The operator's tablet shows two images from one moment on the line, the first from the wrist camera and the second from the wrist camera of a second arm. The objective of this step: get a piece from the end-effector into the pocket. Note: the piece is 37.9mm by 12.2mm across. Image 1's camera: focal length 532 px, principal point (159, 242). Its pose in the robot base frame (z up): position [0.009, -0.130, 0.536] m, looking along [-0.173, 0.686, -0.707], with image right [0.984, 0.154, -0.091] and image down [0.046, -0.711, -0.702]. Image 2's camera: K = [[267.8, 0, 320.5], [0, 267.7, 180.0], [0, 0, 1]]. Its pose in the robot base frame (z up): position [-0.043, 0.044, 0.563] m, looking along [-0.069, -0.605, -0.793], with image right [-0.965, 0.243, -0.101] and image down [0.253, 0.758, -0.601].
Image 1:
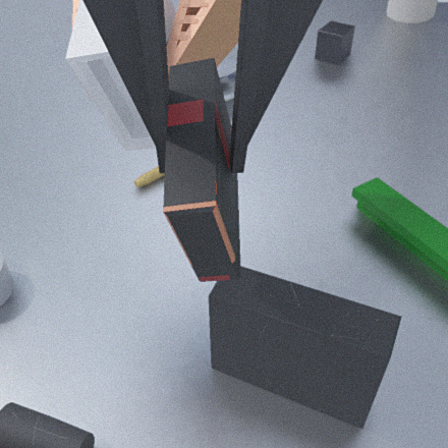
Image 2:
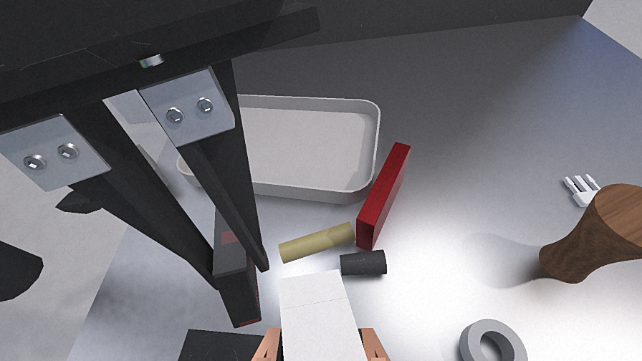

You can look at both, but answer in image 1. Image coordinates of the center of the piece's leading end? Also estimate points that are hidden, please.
(206, 108)
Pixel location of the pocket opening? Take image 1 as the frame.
(129, 106)
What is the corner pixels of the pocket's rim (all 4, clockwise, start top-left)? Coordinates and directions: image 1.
(84, 66), (126, 60), (166, 139), (131, 143)
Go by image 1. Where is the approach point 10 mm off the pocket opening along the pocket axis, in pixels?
(125, 131)
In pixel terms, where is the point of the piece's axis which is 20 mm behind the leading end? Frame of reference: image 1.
(206, 162)
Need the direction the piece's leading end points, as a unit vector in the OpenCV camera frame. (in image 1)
[0.04, -0.87, 0.48]
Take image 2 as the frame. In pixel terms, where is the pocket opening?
(310, 313)
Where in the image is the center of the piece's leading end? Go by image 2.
(239, 302)
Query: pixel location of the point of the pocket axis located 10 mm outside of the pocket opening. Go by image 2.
(306, 291)
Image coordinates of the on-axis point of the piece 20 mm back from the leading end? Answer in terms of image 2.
(237, 263)
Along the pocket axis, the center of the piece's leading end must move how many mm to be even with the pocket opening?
7.8 mm
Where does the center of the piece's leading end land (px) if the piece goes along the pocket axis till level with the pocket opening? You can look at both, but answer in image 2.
(238, 320)
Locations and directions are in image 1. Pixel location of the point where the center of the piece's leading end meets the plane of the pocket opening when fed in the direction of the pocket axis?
(208, 87)
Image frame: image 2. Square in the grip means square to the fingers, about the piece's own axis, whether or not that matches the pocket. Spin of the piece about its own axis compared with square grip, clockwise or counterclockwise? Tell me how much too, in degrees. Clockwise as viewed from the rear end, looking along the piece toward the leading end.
12° counterclockwise
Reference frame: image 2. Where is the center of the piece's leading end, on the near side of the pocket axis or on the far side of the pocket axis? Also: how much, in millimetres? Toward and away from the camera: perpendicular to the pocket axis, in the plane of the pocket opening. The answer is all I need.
2.4 mm to the near side
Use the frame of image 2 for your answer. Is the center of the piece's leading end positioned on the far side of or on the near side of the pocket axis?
near side
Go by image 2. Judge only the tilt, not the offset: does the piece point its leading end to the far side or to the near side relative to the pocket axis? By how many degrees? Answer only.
3° to the far side
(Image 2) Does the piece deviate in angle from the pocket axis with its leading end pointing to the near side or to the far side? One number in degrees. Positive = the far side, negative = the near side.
3
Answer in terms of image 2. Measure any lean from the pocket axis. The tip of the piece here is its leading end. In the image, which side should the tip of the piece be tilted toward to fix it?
Left
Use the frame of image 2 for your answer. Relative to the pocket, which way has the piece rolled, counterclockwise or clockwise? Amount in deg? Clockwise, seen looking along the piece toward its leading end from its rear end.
2° clockwise
